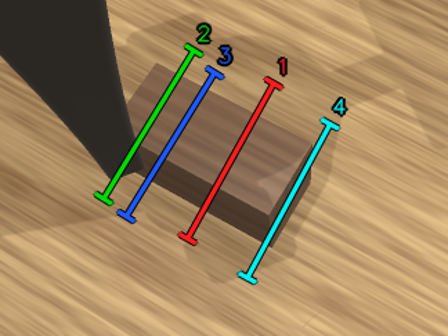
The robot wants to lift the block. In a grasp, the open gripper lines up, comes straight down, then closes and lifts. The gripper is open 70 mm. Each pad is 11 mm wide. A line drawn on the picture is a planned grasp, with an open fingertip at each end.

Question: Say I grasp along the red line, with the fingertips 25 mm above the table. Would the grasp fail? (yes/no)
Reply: no
